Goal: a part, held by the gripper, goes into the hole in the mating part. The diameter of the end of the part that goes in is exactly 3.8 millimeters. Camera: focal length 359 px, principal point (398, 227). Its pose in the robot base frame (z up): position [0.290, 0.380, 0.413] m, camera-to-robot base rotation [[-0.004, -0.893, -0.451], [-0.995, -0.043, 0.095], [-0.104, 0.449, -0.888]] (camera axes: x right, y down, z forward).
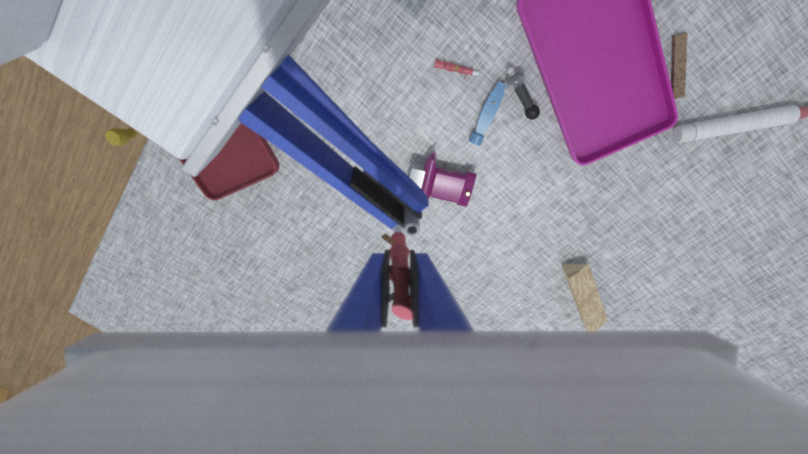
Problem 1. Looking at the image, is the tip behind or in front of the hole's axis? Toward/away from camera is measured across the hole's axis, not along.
In front

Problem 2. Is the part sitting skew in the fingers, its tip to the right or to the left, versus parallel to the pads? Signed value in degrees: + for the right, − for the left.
-2.2

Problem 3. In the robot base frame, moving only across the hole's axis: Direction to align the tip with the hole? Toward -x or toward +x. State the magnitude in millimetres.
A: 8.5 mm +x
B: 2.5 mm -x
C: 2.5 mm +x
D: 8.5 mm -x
B

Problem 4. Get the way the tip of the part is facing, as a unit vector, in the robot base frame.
[0.16, 0.14, -0.98]

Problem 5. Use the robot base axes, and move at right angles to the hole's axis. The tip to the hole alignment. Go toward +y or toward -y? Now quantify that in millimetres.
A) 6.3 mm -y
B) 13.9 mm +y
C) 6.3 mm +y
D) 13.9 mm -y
A

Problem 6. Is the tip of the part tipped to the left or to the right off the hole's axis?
Left

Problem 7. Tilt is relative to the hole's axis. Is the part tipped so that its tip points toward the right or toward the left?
Its tip points toward the left.

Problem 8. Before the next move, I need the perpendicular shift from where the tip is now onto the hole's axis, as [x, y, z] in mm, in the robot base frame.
[-2.5, -6.3, -1.0]

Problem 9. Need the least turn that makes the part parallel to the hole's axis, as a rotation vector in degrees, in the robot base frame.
[-2, 0, 0]

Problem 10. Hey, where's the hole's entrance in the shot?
(412, 230)

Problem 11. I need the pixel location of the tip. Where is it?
(397, 228)

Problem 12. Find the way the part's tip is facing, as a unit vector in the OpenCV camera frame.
[-0.04, -0.59, 0.81]

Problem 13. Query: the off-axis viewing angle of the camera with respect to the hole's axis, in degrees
36.3°

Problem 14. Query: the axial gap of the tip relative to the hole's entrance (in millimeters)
2.1 mm

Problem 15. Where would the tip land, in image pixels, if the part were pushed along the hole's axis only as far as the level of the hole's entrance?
(397, 225)

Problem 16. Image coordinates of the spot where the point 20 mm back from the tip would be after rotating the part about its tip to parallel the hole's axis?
(397, 259)
